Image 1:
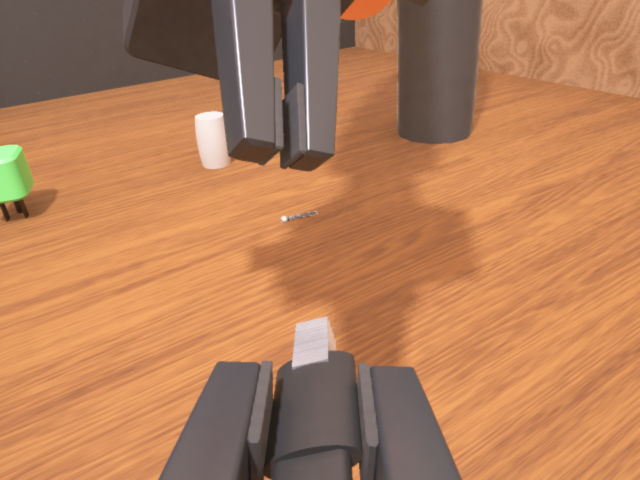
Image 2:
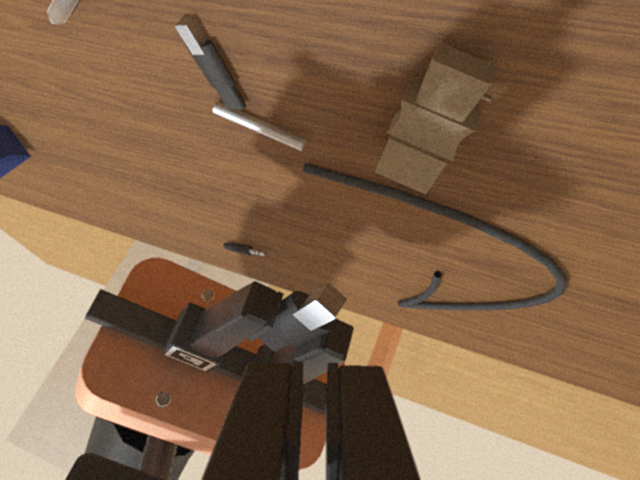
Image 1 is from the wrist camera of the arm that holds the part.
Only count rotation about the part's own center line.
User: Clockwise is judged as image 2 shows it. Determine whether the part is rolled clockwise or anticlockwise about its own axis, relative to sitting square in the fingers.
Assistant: clockwise
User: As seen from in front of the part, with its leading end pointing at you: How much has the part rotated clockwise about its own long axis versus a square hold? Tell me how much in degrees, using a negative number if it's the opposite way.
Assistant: 18
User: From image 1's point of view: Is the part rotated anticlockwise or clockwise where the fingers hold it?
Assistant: anticlockwise
